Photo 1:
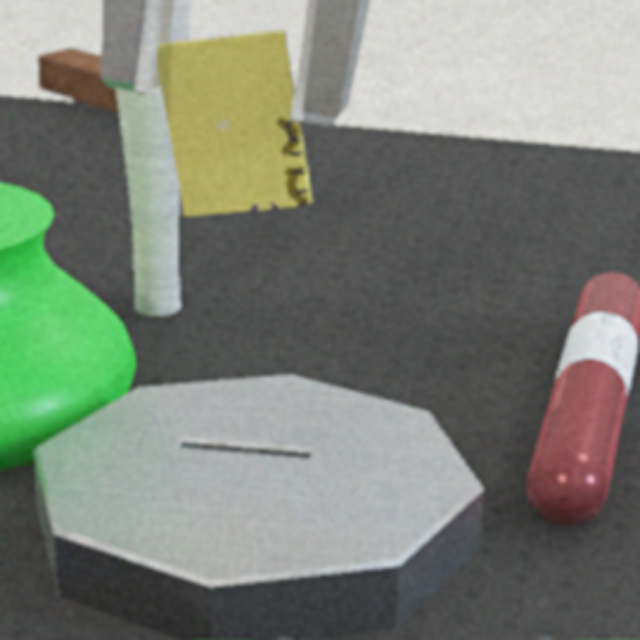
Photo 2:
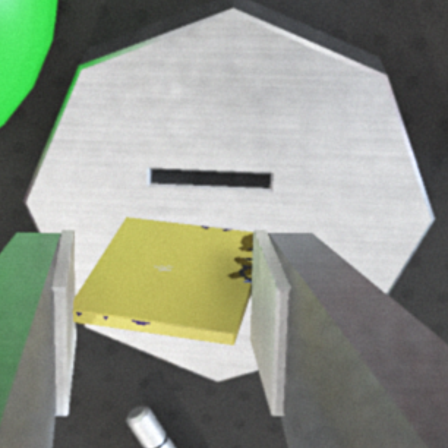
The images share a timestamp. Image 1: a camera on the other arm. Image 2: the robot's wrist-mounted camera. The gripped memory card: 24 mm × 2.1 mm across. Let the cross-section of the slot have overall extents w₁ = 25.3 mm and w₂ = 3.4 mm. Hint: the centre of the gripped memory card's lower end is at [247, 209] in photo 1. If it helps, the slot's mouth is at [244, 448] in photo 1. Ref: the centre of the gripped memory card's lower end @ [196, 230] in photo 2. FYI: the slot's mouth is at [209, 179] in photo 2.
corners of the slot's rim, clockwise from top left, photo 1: [182, 438], [310, 449], [307, 457], [178, 446]
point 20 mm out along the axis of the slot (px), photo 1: [244, 353]
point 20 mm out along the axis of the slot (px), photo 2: [206, 220]
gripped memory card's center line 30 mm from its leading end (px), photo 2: [152, 320]
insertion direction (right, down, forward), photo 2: [0.11, -0.39, 0.91]
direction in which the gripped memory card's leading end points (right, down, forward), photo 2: [0.27, -0.38, 0.89]
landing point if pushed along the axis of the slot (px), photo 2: [205, 135]
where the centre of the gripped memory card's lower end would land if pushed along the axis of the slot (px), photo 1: [247, 425]
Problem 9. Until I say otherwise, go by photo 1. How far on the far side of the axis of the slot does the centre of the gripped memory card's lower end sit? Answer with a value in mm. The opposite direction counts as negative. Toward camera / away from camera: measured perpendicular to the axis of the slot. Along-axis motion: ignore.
9.9
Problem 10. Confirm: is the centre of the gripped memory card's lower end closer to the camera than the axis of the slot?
no
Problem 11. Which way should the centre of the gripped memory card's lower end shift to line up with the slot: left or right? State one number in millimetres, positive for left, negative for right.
0.6
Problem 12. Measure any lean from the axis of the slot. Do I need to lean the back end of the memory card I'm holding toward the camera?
Yes.
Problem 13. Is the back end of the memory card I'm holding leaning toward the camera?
No.
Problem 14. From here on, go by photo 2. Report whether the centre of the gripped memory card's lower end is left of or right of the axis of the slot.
left
